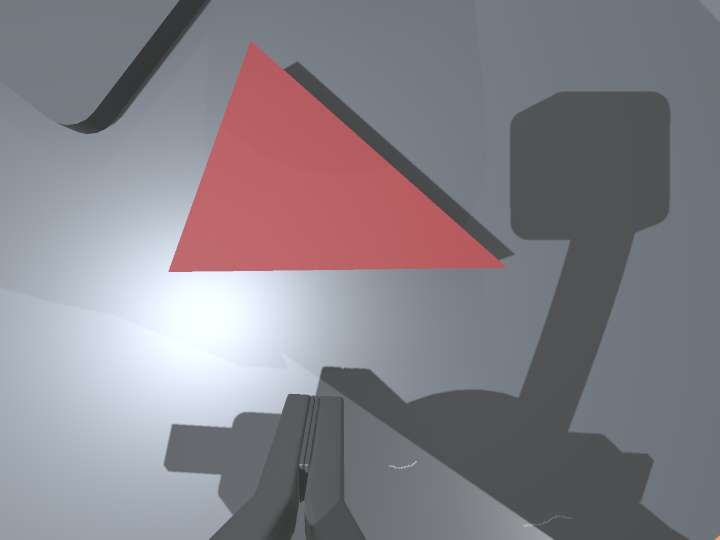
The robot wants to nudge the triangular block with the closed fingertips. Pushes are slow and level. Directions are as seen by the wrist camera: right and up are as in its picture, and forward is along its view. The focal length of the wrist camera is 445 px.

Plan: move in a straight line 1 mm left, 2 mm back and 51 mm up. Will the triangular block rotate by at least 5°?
No
